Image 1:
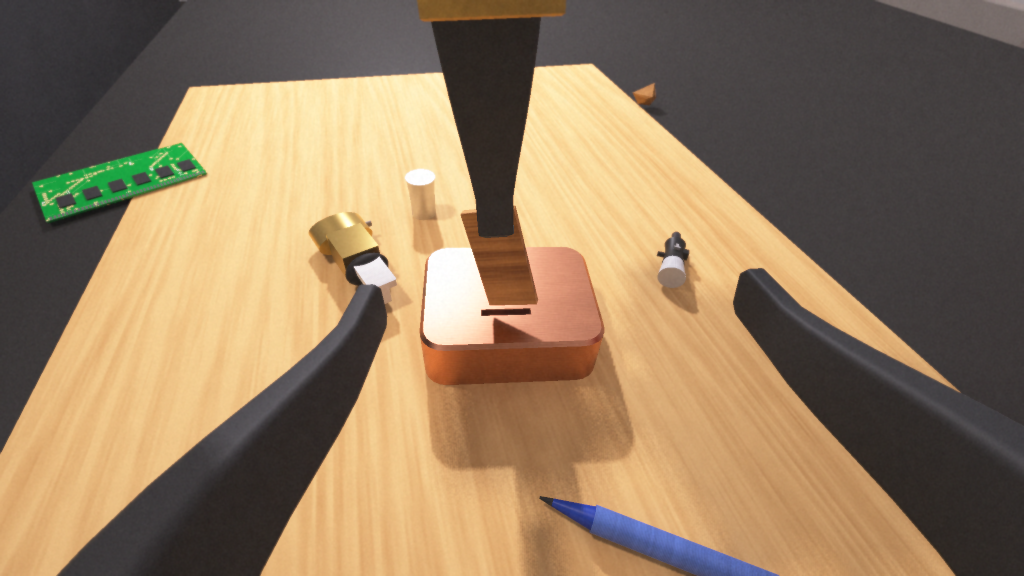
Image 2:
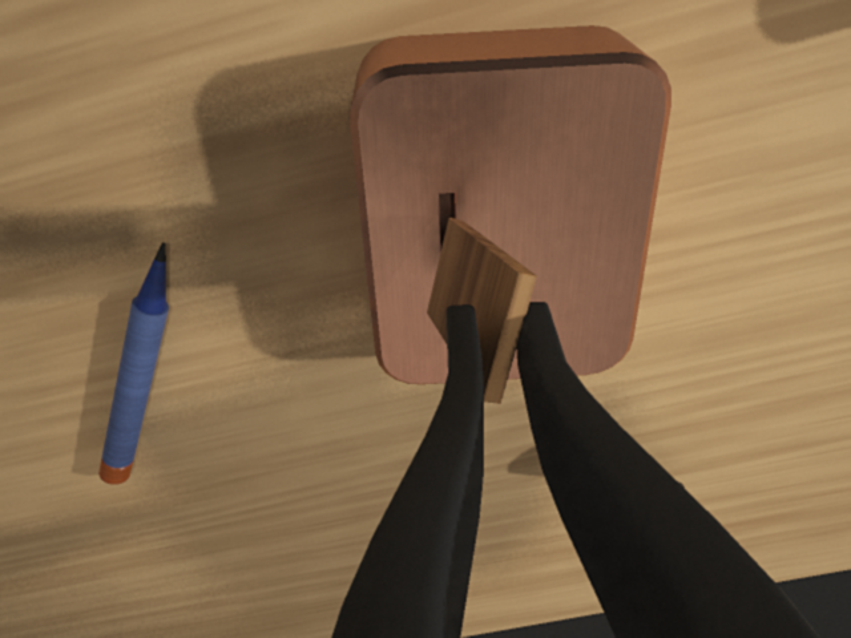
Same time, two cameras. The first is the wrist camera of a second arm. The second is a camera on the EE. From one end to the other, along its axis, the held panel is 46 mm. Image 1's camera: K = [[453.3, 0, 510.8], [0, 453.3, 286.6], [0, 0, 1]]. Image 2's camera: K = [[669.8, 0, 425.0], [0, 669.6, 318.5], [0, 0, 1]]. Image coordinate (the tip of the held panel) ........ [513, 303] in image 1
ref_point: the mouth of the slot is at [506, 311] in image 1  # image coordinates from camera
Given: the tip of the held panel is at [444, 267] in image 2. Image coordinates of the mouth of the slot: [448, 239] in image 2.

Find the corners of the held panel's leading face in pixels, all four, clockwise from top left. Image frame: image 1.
[491, 301], [538, 300], [536, 304], [489, 305]

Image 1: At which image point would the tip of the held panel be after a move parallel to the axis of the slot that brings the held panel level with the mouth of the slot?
[512, 314]

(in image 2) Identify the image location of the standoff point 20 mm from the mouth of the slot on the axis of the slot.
[454, 285]

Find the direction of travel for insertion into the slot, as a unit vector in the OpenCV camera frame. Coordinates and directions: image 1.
[-0.04, 0.71, 0.70]

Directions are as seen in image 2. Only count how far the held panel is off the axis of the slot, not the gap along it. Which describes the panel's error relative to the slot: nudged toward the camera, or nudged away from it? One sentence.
It's nudged away from the camera.

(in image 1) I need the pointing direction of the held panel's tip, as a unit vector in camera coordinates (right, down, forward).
[0.22, 0.79, 0.57]

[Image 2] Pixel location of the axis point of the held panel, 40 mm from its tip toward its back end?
[498, 327]

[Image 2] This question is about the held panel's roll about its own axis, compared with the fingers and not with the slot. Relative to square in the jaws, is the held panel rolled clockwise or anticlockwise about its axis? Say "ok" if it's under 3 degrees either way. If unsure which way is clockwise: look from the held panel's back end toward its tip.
clockwise

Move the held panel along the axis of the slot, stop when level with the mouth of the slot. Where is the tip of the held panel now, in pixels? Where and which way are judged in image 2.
[442, 251]

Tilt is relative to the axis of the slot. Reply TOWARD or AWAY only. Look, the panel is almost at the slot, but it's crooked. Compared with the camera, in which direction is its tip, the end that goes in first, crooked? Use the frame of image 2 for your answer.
AWAY

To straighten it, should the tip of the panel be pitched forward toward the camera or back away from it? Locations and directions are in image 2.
The tip should be pitched forward toward the camera.

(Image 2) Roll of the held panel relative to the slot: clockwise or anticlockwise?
clockwise

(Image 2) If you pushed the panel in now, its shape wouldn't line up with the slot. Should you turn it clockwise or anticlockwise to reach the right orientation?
Turn it anticlockwise.

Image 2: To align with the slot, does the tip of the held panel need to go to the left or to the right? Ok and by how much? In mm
right, 1.6 mm

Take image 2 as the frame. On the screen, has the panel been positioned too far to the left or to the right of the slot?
It has been positioned too far to the left.

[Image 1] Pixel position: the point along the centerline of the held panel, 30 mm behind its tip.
[497, 245]
